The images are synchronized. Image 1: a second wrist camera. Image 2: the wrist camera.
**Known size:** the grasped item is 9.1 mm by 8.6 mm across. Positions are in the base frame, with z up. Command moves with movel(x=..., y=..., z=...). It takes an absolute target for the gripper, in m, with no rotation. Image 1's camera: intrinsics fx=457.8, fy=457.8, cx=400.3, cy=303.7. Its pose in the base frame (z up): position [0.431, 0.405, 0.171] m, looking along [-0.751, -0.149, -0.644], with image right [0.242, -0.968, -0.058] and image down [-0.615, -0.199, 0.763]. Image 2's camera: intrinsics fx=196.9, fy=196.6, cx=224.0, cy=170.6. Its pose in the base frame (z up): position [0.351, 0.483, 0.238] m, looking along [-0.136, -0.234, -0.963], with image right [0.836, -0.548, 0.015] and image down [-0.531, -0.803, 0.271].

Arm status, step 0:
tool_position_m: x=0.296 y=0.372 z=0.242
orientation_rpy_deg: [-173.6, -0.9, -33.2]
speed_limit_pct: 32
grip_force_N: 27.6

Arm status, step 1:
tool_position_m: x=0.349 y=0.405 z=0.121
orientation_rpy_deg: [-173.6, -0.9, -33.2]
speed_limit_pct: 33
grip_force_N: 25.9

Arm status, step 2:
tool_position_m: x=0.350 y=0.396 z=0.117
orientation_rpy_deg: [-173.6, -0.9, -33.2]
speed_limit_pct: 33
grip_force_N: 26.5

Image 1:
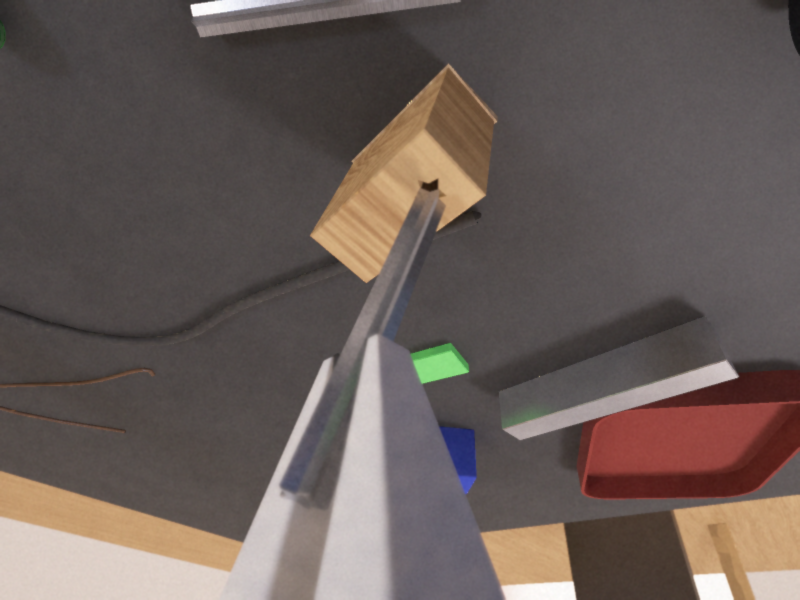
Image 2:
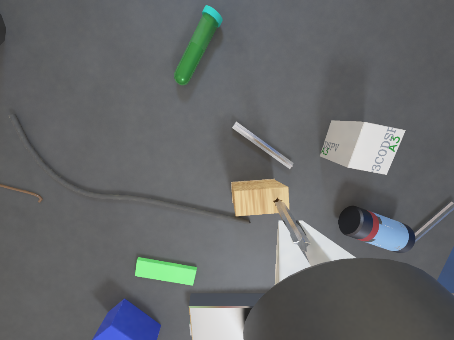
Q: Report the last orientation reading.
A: [-173.6, -0.9, -33.2]
